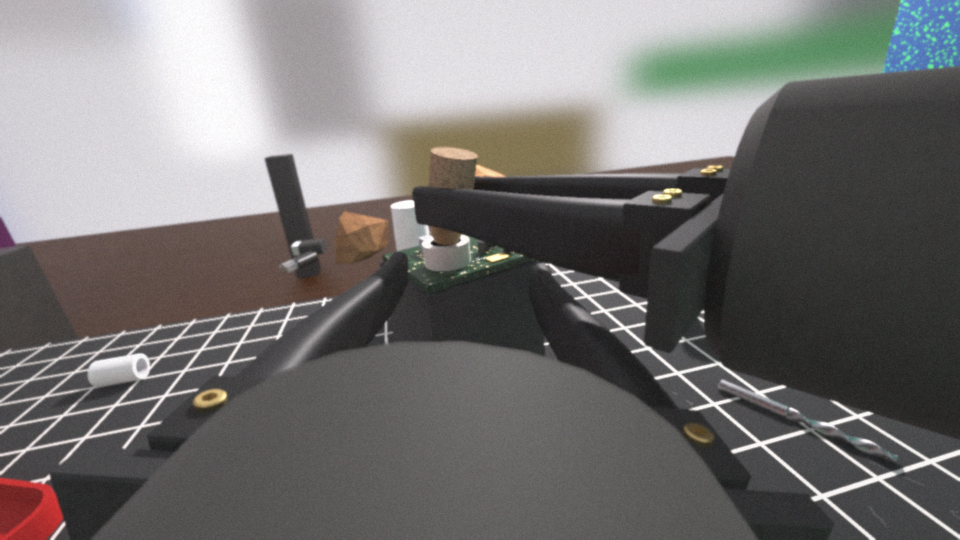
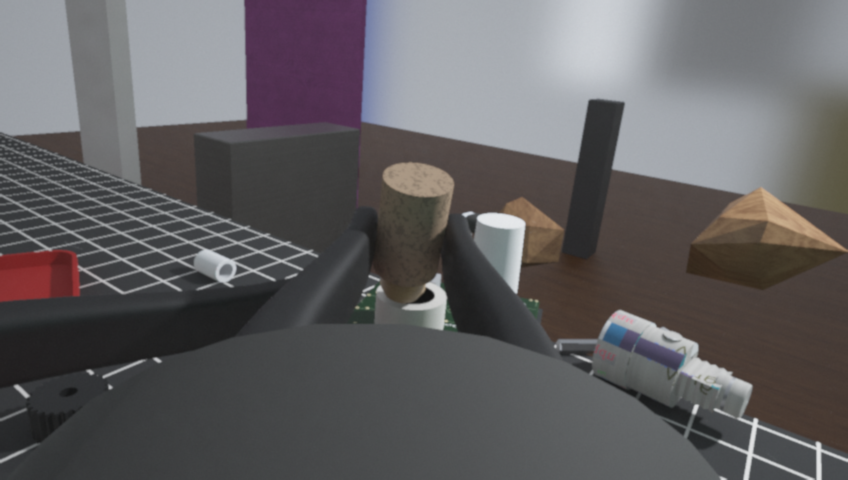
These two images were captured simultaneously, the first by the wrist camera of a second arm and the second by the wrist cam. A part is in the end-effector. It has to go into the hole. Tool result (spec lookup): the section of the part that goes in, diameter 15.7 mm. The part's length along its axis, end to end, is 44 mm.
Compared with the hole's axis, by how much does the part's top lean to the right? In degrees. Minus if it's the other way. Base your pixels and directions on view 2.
3
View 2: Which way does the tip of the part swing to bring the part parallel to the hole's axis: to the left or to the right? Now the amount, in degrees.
3° right
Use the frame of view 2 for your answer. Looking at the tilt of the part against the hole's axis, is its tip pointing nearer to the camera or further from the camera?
further
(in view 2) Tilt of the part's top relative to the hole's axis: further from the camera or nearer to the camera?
nearer
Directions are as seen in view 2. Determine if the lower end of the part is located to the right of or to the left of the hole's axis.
left
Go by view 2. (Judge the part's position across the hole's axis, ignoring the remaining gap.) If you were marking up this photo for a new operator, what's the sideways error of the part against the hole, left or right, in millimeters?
Left, 3.5 mm
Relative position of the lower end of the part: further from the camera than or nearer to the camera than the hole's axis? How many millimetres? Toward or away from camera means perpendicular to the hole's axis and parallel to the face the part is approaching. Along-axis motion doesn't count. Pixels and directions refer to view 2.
4.0 mm nearer
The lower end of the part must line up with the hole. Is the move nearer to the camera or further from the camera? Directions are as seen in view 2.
further
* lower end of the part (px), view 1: (445, 239)
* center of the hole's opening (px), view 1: (445, 241)
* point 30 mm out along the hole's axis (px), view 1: (438, 184)
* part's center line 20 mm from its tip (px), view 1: (449, 202)
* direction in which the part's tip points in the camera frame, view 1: [-0.14, 0.87, 0.47]
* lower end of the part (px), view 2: (401, 291)
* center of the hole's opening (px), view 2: (411, 293)
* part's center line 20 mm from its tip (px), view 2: (408, 244)
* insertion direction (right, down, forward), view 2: [-0.08, 0.95, 0.32]
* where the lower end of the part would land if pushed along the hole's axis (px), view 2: (401, 297)
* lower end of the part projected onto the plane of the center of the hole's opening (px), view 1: (446, 244)
